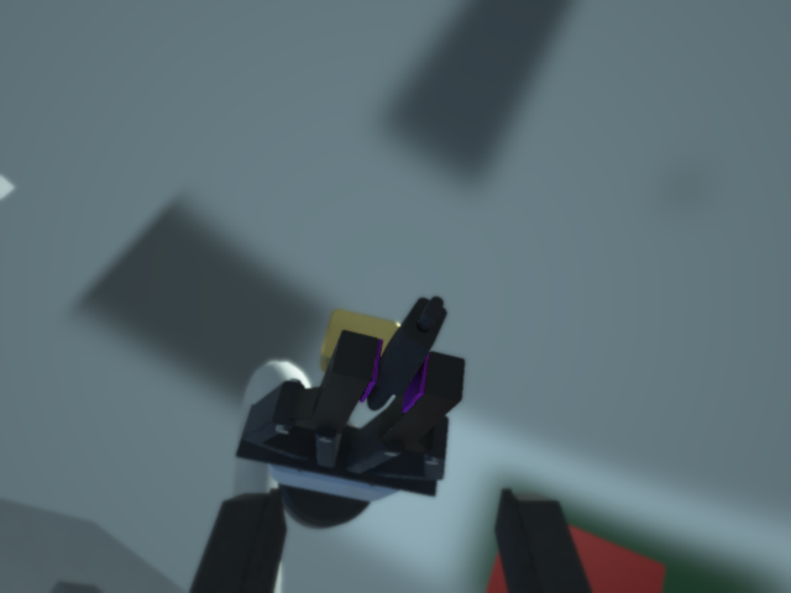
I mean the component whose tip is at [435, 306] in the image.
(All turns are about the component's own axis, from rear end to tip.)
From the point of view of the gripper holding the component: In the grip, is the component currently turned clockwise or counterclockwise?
counterclockwise
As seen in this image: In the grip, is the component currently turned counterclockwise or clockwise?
clockwise
